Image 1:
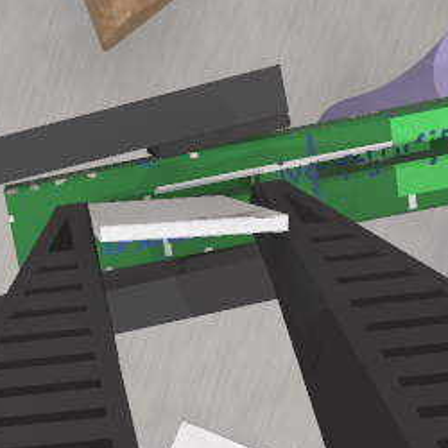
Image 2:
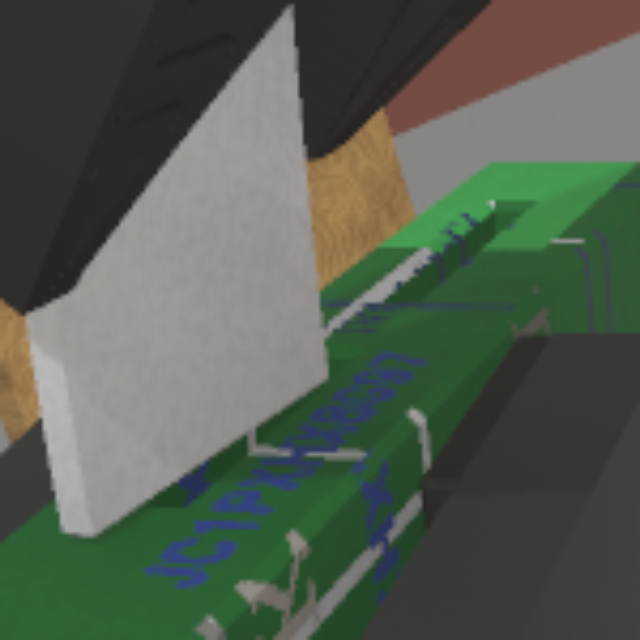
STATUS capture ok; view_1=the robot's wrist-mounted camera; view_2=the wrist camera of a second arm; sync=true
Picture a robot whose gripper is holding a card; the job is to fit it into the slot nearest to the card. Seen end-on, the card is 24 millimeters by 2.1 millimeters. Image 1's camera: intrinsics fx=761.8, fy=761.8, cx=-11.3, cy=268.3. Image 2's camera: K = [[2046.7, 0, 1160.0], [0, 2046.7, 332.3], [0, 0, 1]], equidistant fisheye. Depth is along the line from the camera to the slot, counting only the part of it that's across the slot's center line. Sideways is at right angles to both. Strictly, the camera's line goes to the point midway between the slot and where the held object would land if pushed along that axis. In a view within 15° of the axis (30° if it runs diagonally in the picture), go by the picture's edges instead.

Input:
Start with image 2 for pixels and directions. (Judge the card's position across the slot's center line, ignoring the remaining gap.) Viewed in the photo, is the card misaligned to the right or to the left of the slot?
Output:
Left

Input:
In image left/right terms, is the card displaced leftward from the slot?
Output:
Yes

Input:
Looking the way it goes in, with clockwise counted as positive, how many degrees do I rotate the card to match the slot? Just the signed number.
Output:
-8

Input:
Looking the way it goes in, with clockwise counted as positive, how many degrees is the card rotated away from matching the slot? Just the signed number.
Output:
+8

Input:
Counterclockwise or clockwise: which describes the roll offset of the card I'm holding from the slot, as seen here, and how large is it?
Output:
Clockwise, 8°.

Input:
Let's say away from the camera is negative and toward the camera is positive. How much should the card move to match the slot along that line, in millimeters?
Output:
-5.9 mm

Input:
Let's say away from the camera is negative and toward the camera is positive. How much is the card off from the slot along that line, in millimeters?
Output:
+5.9 mm

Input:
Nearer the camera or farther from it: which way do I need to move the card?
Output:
Farther from it.

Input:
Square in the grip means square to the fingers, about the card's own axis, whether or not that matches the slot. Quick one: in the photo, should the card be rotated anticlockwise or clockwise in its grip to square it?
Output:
It should be rotated anticlockwise in its grip.
